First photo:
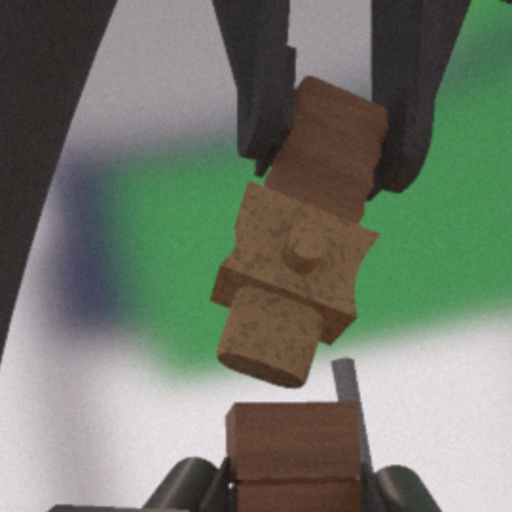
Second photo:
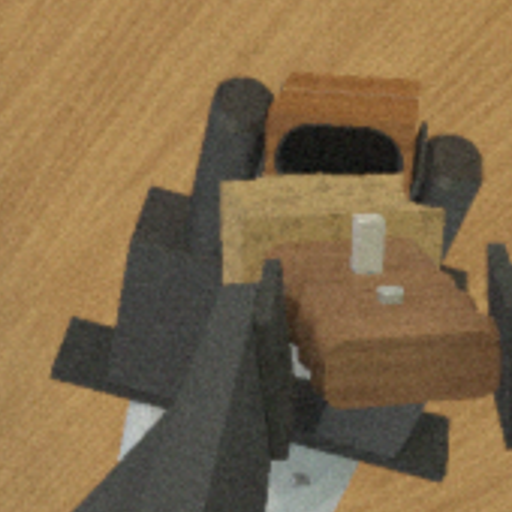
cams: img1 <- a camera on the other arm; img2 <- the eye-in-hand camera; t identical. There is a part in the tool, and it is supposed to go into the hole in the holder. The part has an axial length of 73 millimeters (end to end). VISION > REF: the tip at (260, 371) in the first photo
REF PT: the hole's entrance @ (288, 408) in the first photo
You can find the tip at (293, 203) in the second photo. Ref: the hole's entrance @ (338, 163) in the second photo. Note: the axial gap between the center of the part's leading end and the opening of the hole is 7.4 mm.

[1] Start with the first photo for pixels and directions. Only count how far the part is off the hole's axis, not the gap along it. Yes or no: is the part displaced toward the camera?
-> Yes

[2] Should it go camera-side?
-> No.

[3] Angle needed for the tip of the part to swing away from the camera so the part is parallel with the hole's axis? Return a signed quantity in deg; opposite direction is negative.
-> +8.4

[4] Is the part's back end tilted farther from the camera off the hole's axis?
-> Yes

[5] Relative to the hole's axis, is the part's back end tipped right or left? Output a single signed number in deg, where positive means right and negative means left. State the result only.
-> +18.2

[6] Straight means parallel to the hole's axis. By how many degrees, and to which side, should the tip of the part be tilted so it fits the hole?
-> 18.2° to the right

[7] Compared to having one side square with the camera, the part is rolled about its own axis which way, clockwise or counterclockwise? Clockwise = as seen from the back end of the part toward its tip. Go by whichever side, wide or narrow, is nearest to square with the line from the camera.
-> Counterclockwise

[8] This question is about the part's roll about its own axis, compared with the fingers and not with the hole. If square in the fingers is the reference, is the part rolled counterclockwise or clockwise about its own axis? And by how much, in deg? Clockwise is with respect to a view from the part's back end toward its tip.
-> Clockwise, 6.7°

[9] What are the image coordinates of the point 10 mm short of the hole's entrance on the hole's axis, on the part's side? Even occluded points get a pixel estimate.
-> (286, 367)

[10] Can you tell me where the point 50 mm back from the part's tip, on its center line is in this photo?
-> (318, 183)

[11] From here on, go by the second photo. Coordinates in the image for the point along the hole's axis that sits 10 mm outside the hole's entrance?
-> (332, 180)

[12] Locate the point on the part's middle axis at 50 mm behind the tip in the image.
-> (365, 301)

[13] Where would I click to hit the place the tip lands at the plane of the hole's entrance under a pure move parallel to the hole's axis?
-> (298, 190)

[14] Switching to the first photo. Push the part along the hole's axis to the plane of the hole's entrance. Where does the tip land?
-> (261, 404)

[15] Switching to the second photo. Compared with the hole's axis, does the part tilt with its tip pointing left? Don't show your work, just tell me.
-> Yes

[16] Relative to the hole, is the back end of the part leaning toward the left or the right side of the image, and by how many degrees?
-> Toward the right side, 17.7 degrees
